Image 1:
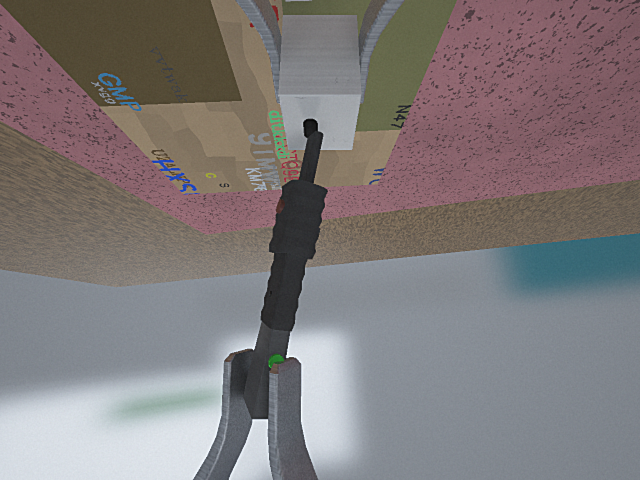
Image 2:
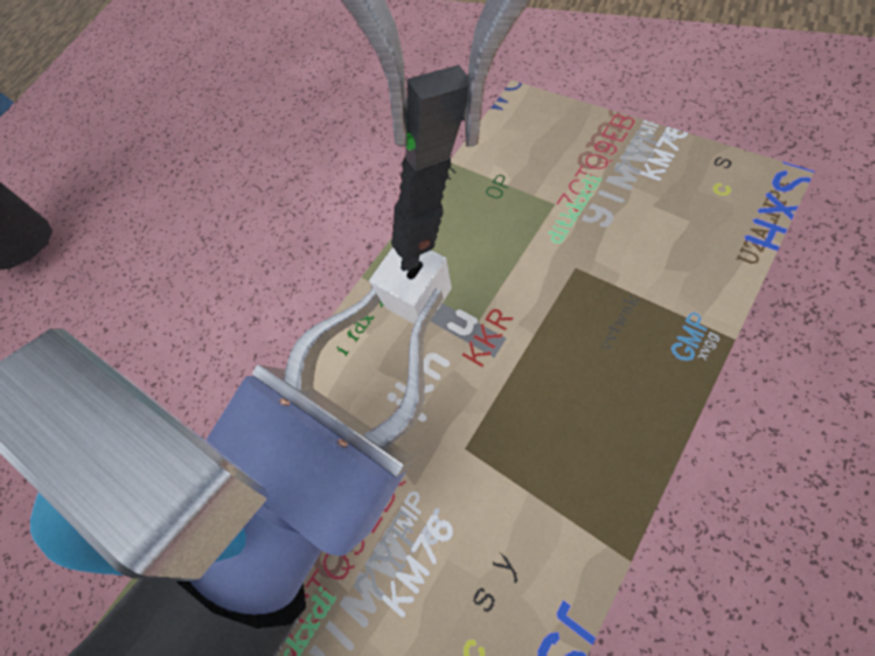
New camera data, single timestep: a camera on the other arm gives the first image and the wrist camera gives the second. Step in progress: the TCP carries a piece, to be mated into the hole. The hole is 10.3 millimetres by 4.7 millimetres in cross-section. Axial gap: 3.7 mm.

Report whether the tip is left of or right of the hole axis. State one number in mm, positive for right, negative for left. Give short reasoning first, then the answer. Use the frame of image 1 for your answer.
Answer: Tip at [315, 136], hole at [310, 129]
Gap along the axis ≈ 3.7 mm
Pushed straight in, it lands at [315, 127]
Its miss has a component of 4.7 px right
Scale that way ≈ 2.85 px/mm
Offset = 4.7 / 2.85 = 1.6 mm
So: 1.6
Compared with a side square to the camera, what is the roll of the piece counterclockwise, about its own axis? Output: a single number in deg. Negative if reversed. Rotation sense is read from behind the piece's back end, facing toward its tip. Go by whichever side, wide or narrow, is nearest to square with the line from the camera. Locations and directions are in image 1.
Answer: -19
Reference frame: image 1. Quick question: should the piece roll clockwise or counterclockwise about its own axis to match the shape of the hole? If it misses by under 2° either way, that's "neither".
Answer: counterclockwise
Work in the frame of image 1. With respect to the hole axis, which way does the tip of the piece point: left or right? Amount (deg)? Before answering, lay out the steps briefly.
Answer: Tip at [315, 136]
50 mm back along its center line: [285, 279]
If it were straight, that would be at [314, 280]
The difference has a component of 30.7 px left
At about 3.26 px/mm, that's 30.7 / 3.26 = 9.4 mm
Its back end leans asin(9.4 / 50) = 11° that way, so its tip points right
So: right, 11°
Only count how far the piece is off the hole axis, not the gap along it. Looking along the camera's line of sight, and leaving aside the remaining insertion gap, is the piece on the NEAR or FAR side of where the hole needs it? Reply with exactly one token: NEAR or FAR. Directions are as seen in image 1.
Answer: NEAR
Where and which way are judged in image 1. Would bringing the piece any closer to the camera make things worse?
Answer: Yes
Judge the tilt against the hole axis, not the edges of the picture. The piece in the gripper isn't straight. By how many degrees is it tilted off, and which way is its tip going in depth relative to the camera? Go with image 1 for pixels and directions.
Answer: 11°, tip toward the camera
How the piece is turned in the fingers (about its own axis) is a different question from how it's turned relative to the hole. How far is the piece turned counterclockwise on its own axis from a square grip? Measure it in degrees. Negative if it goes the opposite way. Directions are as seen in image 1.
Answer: 31
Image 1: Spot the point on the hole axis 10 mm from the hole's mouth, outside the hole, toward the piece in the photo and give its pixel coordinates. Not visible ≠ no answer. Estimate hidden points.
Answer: [310, 153]
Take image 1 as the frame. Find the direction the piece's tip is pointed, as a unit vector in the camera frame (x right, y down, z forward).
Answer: [0.19, -0.97, 0.13]
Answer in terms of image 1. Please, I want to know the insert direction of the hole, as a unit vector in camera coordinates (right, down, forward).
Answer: [0.00, -0.95, 0.31]
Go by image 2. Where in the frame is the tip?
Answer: [409, 266]
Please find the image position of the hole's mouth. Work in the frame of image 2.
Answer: [414, 270]
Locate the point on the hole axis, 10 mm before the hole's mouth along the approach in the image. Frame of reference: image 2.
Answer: [411, 259]
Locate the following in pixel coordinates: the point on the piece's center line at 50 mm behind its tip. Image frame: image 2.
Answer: [422, 190]
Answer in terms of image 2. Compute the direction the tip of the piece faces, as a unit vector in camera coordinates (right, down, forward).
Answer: [-0.15, 0.36, 0.92]
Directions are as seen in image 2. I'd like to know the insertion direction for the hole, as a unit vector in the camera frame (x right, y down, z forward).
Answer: [0.11, 0.32, 0.94]
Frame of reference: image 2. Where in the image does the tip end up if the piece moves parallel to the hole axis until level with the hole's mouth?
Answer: [410, 270]
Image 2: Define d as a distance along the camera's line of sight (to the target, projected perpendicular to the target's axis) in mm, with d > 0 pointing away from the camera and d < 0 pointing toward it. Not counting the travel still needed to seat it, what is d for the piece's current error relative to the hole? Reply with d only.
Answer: 0.7
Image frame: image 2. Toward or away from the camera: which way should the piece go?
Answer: Toward the camera
